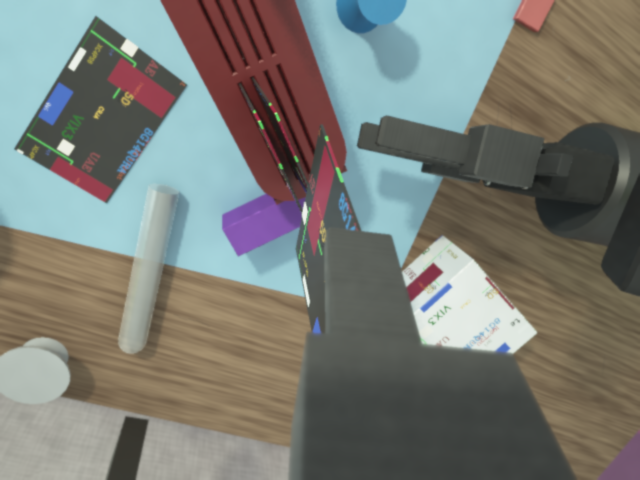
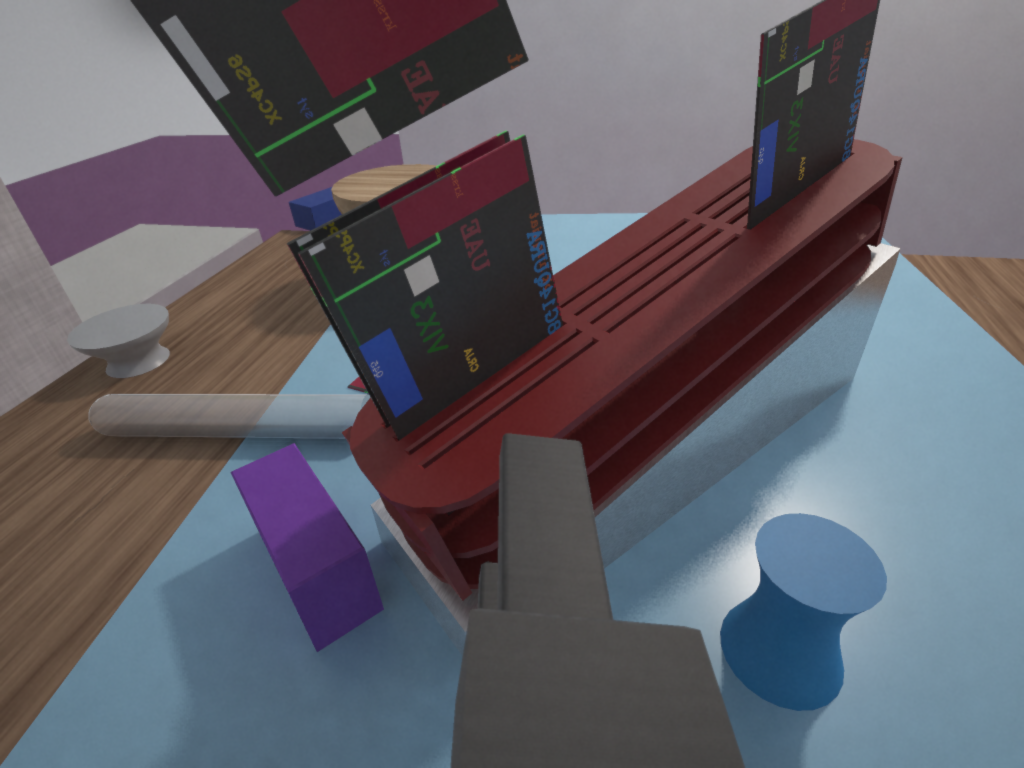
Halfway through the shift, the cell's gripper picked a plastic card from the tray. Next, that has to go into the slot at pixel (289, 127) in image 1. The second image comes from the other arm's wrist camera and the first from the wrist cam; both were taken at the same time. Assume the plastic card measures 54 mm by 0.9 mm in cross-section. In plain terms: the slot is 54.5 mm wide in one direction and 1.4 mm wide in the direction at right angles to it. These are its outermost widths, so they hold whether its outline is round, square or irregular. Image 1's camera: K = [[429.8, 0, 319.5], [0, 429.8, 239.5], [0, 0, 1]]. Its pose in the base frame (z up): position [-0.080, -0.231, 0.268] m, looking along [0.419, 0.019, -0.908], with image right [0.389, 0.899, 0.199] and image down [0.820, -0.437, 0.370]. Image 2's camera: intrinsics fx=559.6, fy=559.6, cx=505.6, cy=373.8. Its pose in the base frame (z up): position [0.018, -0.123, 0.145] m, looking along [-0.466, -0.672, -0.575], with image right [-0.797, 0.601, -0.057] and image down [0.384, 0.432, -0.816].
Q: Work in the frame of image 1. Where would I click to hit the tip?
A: [307, 193]

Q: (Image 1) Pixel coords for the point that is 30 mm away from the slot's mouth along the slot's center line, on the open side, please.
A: [305, 150]

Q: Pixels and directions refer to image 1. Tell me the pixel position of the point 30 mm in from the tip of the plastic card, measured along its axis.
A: [322, 253]

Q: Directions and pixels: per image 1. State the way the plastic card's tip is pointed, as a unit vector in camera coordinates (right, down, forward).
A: [-0.18, -0.68, 0.71]

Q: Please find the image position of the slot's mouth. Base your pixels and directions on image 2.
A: [498, 387]

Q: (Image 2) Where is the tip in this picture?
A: [397, 131]

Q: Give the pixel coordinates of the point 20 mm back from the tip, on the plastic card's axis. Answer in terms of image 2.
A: [334, 16]

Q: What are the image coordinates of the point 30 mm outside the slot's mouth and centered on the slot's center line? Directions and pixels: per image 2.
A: [467, 289]

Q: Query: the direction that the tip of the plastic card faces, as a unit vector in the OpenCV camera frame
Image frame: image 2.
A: [0.41, 0.70, 0.59]

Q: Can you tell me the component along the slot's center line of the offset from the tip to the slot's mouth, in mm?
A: 62.6 mm

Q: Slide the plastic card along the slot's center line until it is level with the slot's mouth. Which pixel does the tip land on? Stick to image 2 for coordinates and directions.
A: [480, 373]

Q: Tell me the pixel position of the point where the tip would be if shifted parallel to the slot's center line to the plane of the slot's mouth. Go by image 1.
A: [274, 134]

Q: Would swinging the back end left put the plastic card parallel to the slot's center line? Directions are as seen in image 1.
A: No

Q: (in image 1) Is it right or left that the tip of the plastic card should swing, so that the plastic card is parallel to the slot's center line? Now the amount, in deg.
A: Left, 6 deg

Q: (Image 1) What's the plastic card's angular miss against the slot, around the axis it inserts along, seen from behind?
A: 29 degrees clockwise

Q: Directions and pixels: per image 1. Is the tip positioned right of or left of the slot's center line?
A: Left

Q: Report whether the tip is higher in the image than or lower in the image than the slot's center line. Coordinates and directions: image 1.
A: Lower

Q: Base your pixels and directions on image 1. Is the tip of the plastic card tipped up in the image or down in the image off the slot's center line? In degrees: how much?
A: Up, 10 deg

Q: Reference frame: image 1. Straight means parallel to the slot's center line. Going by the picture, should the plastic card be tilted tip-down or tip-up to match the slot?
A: tip-down

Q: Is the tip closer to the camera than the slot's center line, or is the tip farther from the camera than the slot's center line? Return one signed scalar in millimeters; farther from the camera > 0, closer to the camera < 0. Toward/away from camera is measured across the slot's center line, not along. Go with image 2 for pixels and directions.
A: 7.4

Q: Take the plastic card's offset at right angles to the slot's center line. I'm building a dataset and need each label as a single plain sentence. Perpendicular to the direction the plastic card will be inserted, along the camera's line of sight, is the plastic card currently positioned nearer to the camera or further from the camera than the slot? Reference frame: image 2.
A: It is positioned further from the camera.
